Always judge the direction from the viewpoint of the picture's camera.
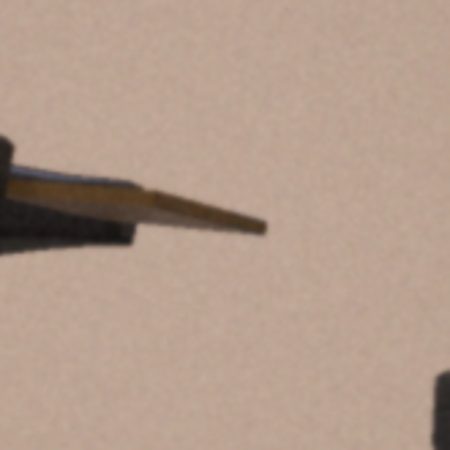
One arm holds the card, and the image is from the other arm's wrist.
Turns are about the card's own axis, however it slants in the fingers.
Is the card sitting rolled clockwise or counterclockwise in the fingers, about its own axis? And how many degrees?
3 degrees counterclockwise
